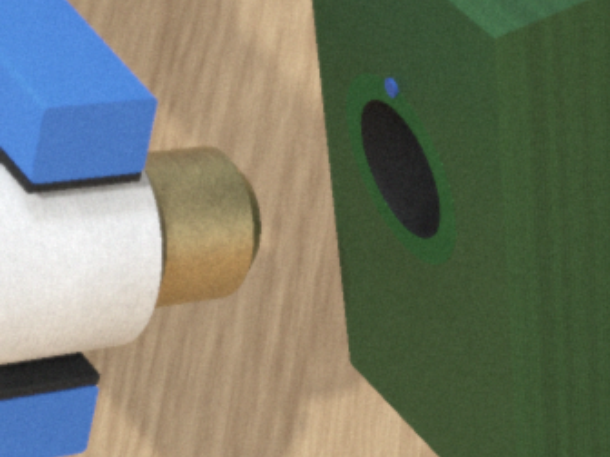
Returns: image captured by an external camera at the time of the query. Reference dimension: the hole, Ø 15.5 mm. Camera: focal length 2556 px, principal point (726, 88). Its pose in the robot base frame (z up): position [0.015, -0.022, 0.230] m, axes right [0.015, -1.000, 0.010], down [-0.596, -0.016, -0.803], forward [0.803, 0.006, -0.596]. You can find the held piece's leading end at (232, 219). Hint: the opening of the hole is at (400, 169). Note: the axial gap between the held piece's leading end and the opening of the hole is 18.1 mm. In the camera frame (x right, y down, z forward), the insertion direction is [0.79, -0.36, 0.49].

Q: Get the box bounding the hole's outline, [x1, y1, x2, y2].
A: [360, 99, 440, 238]

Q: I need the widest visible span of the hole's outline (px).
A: 150 px

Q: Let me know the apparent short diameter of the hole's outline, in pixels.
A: 57 px

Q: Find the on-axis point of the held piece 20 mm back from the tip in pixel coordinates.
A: (48, 242)

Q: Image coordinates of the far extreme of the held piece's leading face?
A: (206, 227)

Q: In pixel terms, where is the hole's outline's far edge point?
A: (374, 180)

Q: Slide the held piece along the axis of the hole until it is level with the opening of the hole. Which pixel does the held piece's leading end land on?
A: (388, 152)

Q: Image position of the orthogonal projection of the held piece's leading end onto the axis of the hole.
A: (244, 236)

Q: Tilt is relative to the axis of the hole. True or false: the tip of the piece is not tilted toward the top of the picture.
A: True

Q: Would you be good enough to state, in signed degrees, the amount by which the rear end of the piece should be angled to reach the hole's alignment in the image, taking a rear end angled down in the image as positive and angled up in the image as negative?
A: +14.0°

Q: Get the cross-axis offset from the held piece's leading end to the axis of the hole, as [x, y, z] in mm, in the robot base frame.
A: [-1.8, -1.4, -0.8]

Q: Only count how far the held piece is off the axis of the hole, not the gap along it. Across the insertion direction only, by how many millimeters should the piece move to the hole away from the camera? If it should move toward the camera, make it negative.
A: -1.2 mm

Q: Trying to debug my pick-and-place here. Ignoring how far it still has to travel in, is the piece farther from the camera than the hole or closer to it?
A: Farther

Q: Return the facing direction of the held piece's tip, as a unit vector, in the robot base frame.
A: [0.59, -0.74, -0.33]

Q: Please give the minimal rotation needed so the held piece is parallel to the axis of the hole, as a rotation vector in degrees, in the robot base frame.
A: [-15, -12, 0]

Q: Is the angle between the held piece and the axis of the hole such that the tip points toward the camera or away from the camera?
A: away

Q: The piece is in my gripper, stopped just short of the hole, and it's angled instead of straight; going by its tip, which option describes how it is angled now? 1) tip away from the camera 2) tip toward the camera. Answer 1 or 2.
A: 1

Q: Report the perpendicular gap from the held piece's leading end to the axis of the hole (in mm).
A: 2.4 mm
